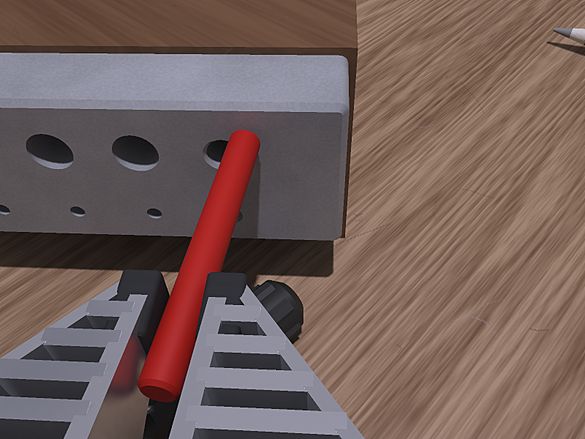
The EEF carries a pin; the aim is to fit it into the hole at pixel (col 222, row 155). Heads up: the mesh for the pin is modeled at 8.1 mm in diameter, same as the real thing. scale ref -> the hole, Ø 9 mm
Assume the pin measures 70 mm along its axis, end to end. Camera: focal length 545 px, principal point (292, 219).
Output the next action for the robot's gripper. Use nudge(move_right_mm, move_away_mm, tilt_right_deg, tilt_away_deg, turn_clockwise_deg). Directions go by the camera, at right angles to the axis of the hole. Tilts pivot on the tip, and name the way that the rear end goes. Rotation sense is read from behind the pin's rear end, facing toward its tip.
nudge(-5.1, 7.4, 6, -2, 0)
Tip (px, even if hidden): (245, 140)
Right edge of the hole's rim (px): (239, 158)
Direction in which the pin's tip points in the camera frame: [0.17, -0.74, 0.66]
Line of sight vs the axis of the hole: 43 degrees
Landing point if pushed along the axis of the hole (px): (246, 138)
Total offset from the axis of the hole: 9.0 mm
